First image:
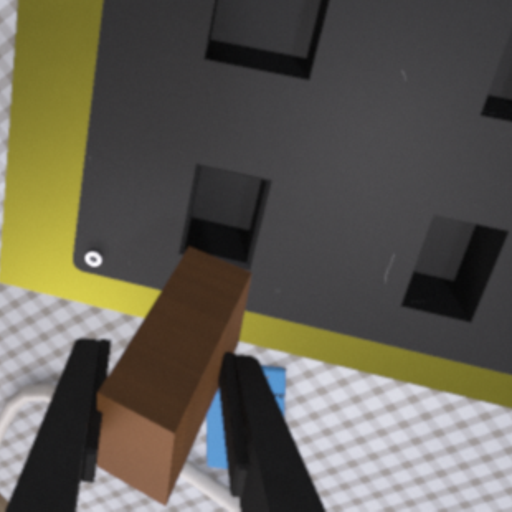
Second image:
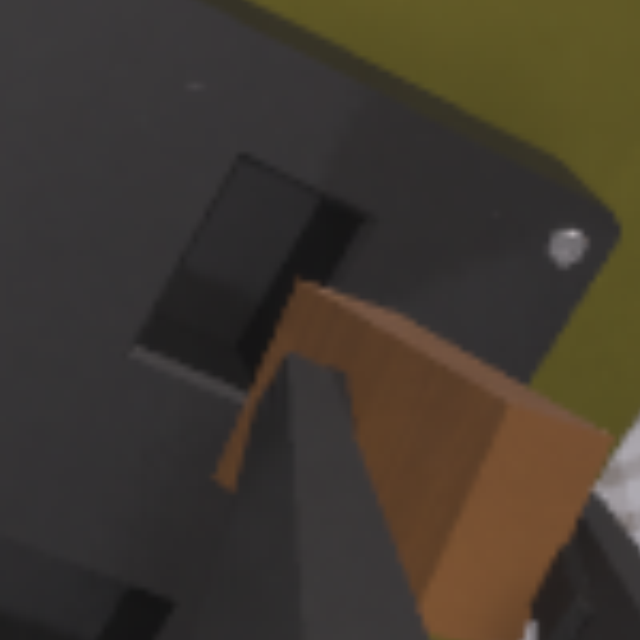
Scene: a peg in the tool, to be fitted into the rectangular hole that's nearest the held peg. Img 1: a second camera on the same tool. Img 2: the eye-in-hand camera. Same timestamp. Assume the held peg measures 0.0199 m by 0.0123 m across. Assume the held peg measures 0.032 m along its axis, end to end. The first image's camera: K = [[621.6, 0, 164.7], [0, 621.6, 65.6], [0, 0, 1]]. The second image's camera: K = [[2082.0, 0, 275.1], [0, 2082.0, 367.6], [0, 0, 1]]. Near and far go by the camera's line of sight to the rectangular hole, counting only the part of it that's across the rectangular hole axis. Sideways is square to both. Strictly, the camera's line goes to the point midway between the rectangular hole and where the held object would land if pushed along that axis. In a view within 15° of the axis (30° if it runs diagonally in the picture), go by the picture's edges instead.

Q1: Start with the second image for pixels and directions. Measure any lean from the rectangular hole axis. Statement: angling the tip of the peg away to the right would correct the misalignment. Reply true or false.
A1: true
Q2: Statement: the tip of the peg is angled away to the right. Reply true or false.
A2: false
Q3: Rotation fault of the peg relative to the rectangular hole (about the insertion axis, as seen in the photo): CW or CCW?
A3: CCW
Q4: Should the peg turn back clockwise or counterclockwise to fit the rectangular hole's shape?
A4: clockwise
